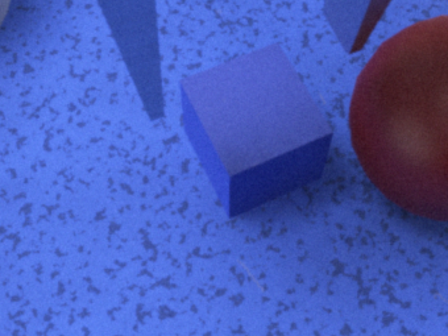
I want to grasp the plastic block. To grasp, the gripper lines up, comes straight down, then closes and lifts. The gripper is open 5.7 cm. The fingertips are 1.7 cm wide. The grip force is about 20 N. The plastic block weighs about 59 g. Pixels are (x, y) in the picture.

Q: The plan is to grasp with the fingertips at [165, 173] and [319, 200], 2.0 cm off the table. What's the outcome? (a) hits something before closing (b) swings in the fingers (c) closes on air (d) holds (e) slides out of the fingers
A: e
